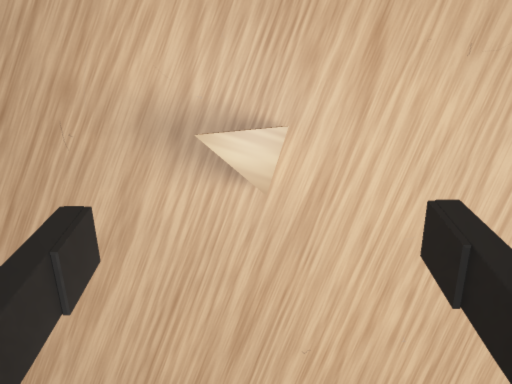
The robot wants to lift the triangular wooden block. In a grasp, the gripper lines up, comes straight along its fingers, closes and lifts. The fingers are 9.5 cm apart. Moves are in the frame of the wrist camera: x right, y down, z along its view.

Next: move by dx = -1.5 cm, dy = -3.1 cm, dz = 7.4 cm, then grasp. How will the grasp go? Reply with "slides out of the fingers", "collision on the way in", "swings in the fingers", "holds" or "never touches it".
holds
